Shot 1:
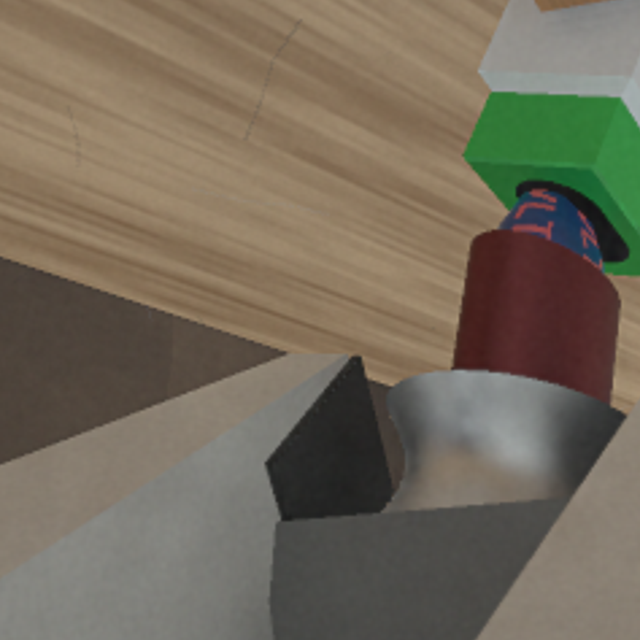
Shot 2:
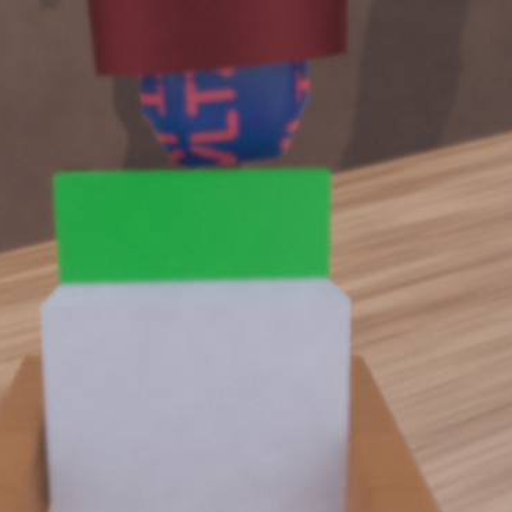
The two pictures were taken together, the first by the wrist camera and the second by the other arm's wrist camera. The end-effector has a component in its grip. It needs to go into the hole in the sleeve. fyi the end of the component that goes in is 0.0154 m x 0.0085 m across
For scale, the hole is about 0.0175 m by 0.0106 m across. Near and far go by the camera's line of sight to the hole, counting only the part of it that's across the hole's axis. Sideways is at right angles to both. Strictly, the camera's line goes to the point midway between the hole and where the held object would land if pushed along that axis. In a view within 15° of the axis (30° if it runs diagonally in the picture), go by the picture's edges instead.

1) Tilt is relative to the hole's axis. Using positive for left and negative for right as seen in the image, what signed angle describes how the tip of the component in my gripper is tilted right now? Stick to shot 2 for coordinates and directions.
-4°
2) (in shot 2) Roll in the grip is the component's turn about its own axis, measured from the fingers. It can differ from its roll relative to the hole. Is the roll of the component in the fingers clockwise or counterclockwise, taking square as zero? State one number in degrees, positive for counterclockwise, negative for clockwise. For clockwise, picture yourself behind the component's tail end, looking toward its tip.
15
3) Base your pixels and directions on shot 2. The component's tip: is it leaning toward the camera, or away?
away
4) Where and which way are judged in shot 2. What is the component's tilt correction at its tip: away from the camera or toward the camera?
The tip needs 12° toward the camera.
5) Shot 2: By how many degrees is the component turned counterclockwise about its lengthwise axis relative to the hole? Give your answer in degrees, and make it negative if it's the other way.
2
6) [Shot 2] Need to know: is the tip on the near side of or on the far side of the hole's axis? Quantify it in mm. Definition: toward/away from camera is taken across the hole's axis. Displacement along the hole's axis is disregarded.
far side, 0.1 mm
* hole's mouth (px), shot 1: (574, 223)
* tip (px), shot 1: (556, 214)
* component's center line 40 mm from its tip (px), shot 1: (514, 552)
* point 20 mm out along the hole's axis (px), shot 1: (516, 373)
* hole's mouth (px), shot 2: (188, 172)
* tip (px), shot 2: (229, 157)
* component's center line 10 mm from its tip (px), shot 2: (221, 44)
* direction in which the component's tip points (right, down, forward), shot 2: [0.08, 0.91, 0.41]
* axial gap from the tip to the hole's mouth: 1.3 mm
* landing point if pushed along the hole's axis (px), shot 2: (229, 171)
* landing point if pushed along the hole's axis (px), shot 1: (560, 204)
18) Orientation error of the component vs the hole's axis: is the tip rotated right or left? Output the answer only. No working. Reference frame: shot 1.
left
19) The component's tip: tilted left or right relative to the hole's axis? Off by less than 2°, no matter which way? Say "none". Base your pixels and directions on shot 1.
left
